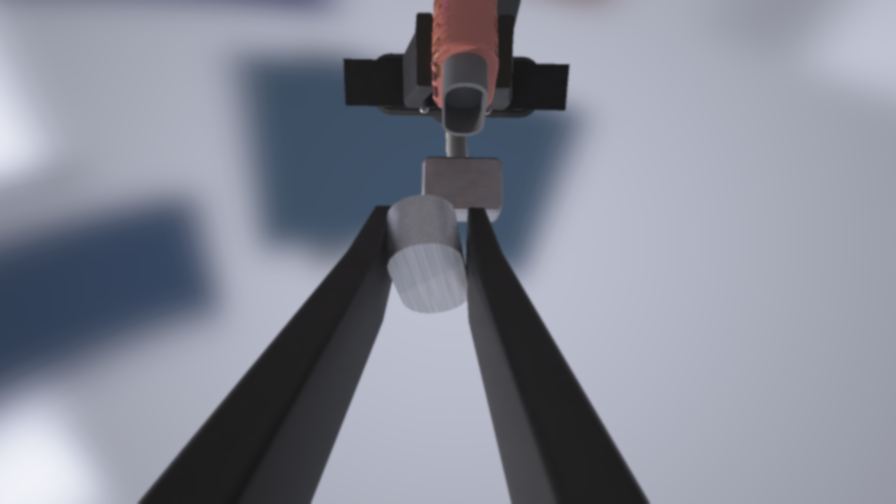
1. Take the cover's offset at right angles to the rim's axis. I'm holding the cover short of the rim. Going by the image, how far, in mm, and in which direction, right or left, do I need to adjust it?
8.7 mm, right
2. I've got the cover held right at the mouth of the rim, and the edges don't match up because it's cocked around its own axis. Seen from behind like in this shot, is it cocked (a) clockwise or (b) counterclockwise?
b
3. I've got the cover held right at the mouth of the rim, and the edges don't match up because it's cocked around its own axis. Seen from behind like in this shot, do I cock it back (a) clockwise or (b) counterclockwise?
a
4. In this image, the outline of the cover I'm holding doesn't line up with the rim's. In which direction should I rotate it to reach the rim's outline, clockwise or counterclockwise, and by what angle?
Clockwise, 8°.
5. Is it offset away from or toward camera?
Away
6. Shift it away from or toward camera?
Toward
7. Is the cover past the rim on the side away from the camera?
Yes
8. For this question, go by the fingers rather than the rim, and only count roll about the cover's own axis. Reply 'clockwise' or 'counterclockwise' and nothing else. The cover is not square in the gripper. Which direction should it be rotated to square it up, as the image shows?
clockwise
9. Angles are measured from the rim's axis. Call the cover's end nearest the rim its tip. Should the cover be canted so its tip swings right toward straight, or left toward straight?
Right
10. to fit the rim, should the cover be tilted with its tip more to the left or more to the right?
right
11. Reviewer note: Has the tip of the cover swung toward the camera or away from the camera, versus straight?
The tip has swung 21° away from the camera.
